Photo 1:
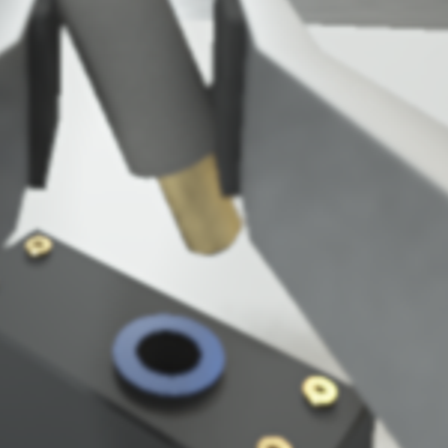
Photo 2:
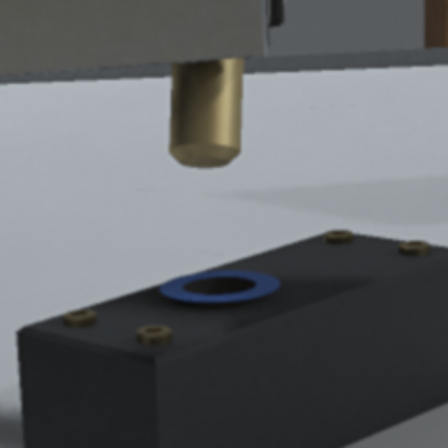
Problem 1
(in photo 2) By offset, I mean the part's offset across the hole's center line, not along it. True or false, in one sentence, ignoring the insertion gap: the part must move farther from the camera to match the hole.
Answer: True, it must move farther from the camera.
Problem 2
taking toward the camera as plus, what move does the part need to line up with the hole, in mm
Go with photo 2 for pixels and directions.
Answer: -6 mm
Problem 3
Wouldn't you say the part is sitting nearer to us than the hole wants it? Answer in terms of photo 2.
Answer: Yes
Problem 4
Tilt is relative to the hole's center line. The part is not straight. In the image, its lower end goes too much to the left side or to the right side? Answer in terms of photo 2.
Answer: left
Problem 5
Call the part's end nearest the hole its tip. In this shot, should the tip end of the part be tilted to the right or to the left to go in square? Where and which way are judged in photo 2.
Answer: It should be tilted to the right.
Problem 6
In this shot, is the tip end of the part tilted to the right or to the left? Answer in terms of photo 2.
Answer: It's tilted to the left.
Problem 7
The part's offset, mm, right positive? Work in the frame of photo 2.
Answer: -1 mm
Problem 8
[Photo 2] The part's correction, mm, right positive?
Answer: 1 mm
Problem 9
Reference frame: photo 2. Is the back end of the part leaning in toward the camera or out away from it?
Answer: away
